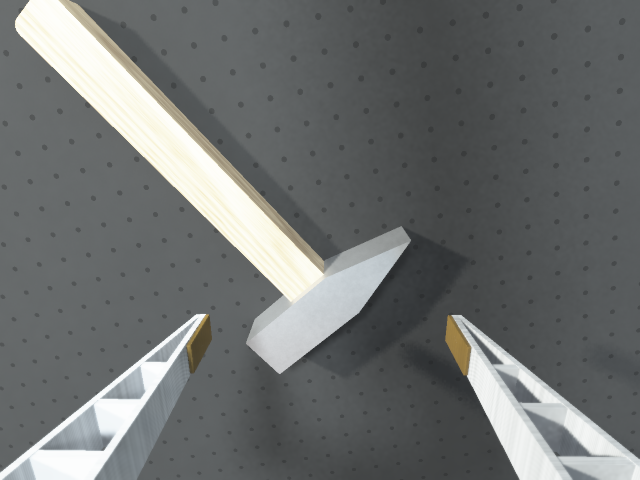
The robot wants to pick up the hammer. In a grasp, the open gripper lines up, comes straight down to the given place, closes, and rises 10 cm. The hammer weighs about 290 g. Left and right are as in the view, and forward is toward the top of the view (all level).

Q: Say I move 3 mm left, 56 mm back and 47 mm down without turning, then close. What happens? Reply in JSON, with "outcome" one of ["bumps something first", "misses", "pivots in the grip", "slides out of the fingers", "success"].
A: {"outcome": "misses"}

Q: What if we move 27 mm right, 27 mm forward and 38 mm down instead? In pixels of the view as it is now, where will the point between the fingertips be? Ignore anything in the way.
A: (394, 222)

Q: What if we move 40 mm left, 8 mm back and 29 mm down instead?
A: (234, 308)
